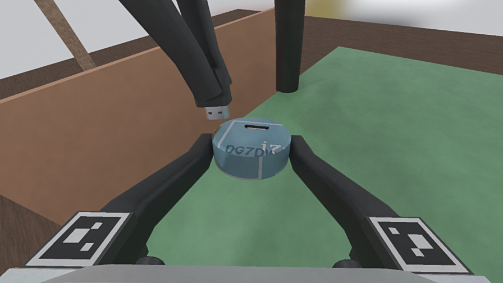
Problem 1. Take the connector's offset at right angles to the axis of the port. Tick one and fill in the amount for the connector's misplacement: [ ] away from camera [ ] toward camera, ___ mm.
Away from camera, 6 mm
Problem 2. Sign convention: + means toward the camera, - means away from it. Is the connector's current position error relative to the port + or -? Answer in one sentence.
The error is -.
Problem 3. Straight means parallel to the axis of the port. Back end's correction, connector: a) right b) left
a
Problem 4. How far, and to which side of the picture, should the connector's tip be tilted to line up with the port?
7.9° to the left
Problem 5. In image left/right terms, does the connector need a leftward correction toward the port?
No
